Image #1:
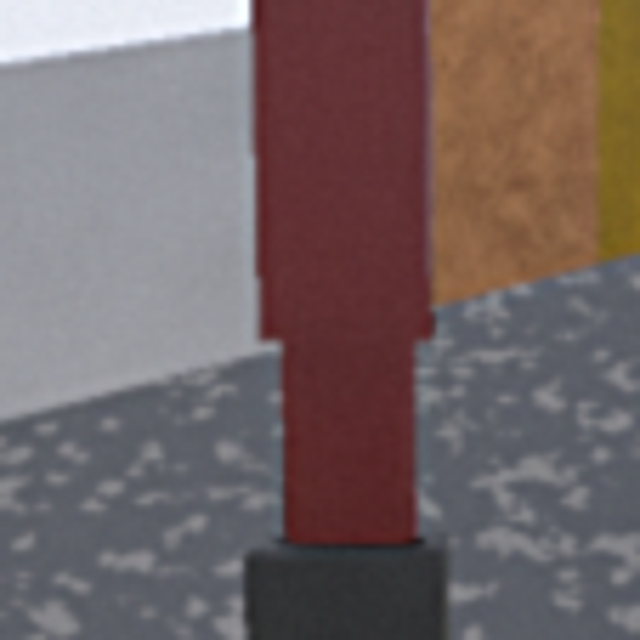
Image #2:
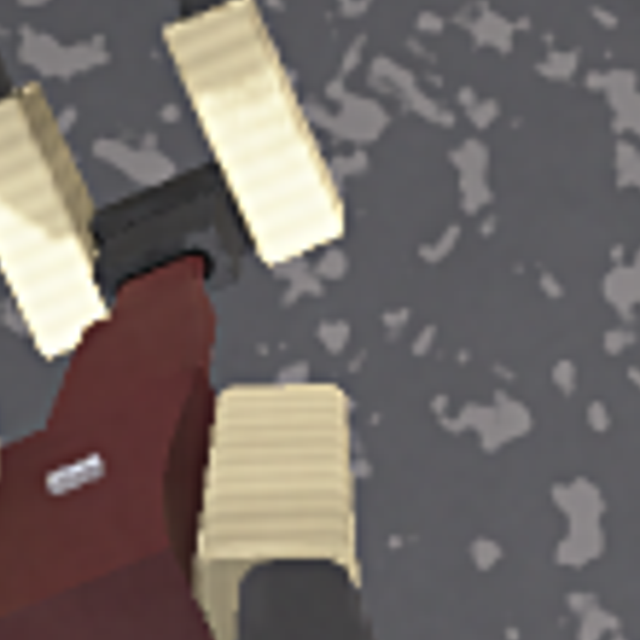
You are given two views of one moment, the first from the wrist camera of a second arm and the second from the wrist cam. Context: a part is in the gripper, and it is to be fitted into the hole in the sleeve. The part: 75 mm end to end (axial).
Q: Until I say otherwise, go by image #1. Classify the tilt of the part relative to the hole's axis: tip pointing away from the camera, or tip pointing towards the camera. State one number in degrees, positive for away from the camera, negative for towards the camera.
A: 0.0
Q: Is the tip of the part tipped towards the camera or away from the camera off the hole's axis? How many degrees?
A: 0.0 degrees
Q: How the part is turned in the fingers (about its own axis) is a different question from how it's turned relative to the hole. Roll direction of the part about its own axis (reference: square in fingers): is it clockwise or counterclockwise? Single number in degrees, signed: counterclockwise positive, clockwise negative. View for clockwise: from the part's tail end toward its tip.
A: 21.2
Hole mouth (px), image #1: [349, 541]
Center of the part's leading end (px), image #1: [351, 539]
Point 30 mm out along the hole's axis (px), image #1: [342, 89]
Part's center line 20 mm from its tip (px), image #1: [346, 240]
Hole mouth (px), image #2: [164, 279]
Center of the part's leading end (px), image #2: [161, 279]
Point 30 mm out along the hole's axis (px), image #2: [135, 385]
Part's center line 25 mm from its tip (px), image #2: [139, 364]
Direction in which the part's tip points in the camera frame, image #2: [-0.01, -0.19, 0.98]
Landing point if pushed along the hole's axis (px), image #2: [162, 278]
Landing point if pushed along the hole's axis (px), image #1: [351, 541]
